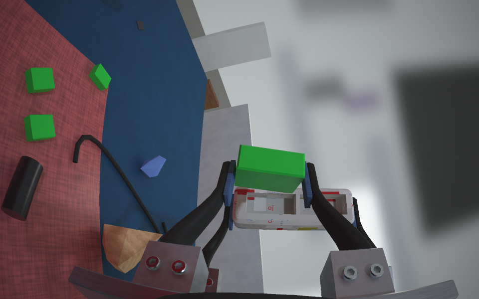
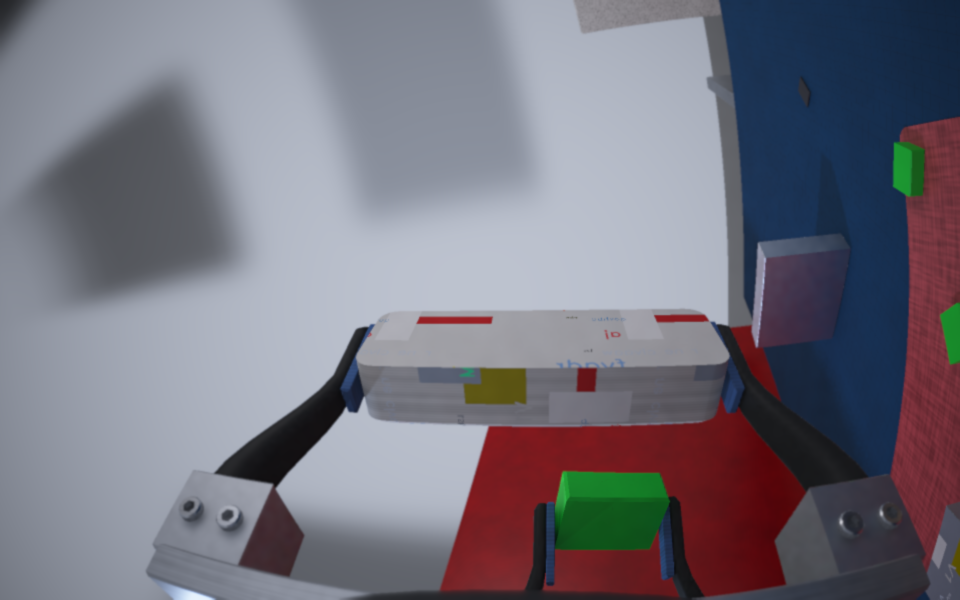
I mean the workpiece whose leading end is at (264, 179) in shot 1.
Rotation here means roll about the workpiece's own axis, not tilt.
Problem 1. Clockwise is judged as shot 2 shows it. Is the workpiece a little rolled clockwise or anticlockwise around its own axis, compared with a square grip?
Anticlockwise
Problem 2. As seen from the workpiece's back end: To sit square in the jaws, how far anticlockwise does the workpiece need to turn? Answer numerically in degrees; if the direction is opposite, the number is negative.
3.5
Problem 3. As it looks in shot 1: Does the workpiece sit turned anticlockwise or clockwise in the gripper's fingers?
Clockwise
